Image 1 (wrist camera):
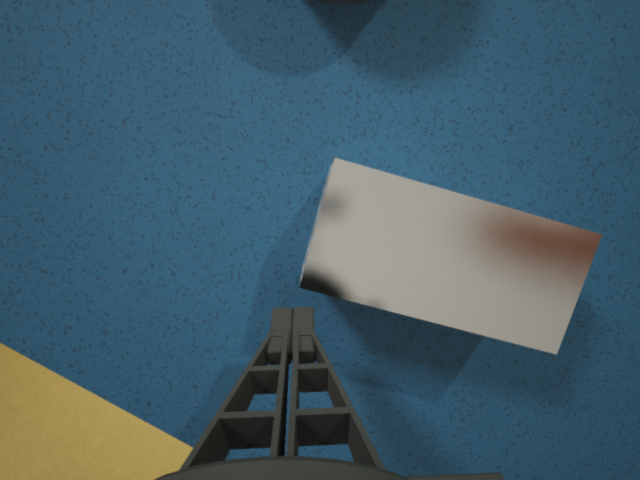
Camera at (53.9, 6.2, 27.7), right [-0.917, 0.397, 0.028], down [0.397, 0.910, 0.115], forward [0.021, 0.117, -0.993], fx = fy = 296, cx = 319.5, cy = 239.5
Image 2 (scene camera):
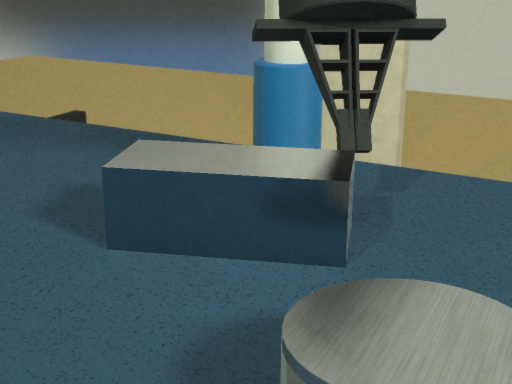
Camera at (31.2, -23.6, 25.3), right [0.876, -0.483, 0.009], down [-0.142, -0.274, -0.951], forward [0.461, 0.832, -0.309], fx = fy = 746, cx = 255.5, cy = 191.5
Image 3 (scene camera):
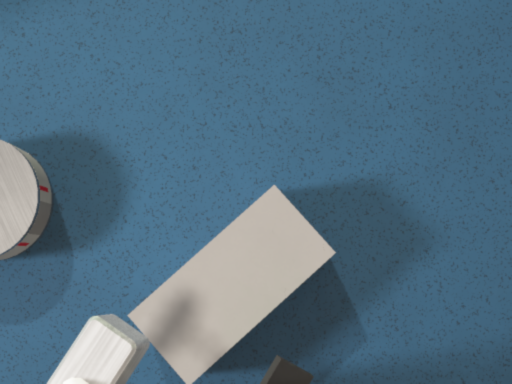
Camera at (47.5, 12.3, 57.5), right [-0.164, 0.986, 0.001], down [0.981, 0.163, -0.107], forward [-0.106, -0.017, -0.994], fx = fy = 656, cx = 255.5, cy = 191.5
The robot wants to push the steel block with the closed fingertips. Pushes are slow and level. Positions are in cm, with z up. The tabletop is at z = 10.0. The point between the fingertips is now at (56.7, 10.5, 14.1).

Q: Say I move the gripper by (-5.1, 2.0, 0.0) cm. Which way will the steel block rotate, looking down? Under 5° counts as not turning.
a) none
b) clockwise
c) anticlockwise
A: a

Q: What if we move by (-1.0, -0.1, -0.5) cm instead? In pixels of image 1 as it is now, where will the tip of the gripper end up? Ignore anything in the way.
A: (312, 298)

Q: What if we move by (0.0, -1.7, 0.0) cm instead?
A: (278, 281)
